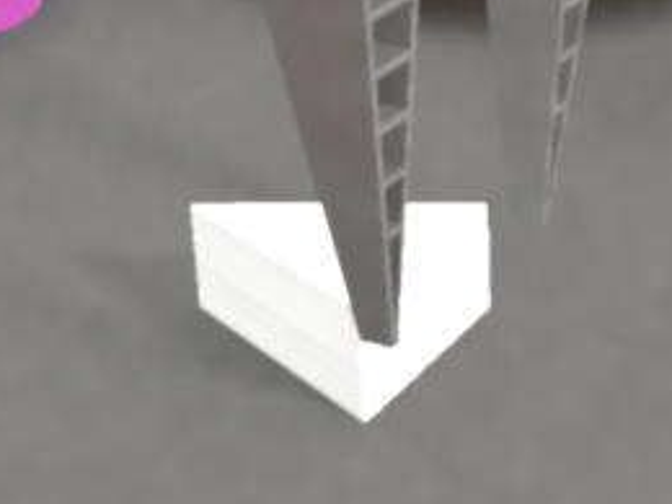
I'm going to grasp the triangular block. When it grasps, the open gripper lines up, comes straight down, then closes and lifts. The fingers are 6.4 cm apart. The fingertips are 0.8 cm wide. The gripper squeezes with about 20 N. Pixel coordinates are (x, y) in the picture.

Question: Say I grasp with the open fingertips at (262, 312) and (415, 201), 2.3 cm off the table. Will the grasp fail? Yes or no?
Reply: No
